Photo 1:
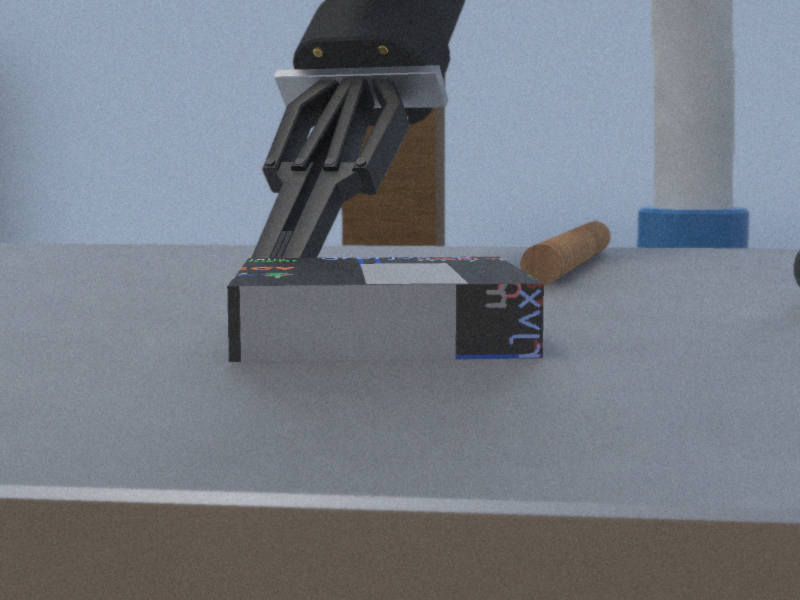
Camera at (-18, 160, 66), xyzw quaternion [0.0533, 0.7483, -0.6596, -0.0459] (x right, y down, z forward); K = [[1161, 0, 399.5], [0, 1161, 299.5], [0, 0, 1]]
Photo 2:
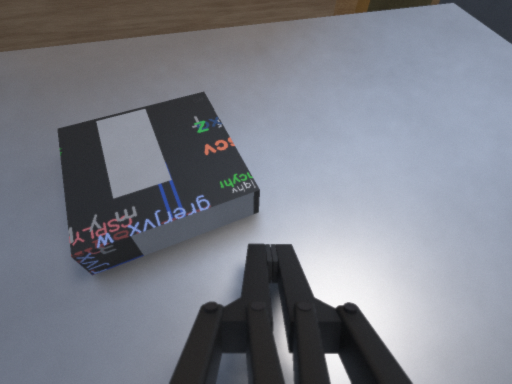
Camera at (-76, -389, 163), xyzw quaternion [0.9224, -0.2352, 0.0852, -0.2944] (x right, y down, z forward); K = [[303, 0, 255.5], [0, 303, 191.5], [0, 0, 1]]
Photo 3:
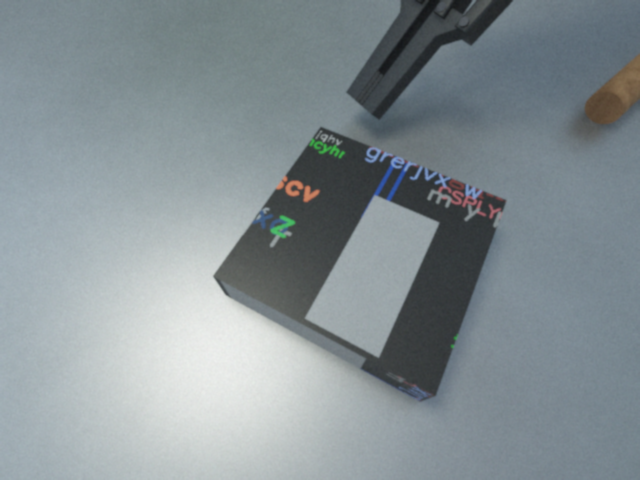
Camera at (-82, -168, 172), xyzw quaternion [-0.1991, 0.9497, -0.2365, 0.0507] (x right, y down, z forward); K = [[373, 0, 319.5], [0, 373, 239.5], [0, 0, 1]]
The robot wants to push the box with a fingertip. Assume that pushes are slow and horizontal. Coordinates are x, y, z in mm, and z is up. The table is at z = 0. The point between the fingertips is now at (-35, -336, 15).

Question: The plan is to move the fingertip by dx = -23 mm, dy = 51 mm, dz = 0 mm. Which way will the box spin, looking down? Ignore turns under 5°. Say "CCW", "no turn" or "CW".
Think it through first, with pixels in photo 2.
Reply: The push goes from (269, 254) to (192, 200).
In photo 2, it goes mostly left.
The center of mass is at (156, 169).
The push's line passes through the center of mass.
Pushing left, through the center of mass, slides it with almost no turn.
Answer: no turn
